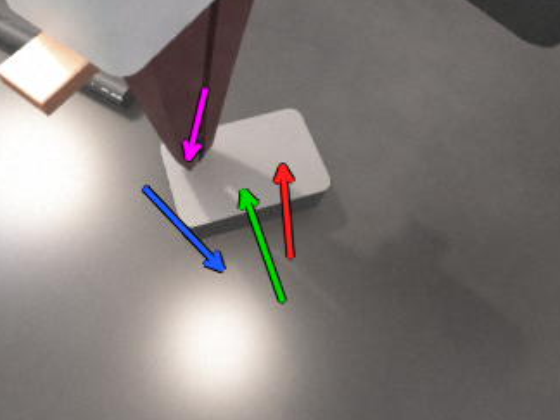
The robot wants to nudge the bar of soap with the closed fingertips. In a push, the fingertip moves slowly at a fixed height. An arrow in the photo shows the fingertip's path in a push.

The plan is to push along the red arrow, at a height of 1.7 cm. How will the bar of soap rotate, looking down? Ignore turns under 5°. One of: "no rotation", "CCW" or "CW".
CCW
